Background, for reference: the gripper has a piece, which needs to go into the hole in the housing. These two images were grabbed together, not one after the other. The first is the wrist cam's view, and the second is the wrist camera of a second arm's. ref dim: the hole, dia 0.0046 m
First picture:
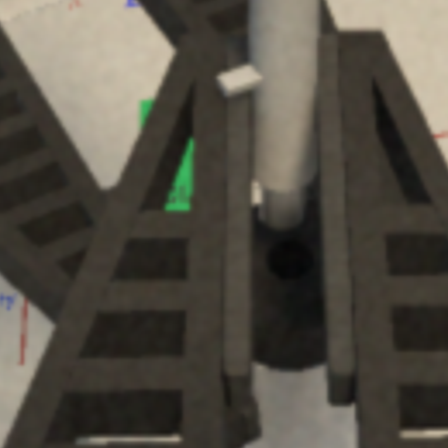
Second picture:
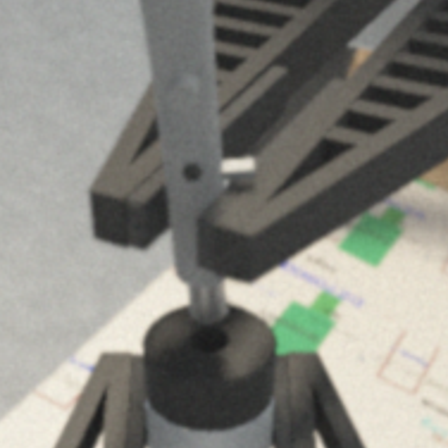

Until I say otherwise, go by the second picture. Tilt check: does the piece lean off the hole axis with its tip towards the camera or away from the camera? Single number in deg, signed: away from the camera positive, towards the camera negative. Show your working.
If it were straight, the piece would be seen about 54° from end-on
It's seen about 48° from end-on
Its rear end leans 54 - 48 = 6° towards the camera, so its tip points away from the camera
Answer: 6
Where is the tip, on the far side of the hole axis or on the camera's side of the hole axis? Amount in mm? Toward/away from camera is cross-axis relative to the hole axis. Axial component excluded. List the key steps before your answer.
The second picture: tip at [208, 311], hole at [209, 340]
The first picture: tip at [281, 214], hole at [289, 259]
Let g be the gap along the axis, d the offset away from the second picture's camera, and s the offset to the right in the second picture
s ≈ -0.1 mm
In the second picture it looks 3.0 mm out along the axis: 0.79 g + 0.62 d = 3.0
In the first picture it looks 4.1 mm out along the axis: 0.58 g - 0.72 d - 0.38 s = 4.1
Solving: g = 5.0 mm, d = -1.6 mm
Answer: camera's side, 1.6 mm
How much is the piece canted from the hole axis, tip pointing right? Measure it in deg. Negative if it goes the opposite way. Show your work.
Tip at [208, 311]
30 mm back along its center line: [180, 49]
If it were straight, that would be at [208, 33]
The difference has a component of 27.4 px left
At about 11.6 px/mm, that's 27.4 / 11.6 = 2.4 mm
Its rear end leans asin(2.4 / 30) = 5° that way, so its tip points right
Answer: 5
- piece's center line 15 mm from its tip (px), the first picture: [283, 89]
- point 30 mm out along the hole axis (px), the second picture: [209, 82]
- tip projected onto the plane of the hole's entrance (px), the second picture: [208, 348]
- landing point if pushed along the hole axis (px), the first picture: [282, 247]
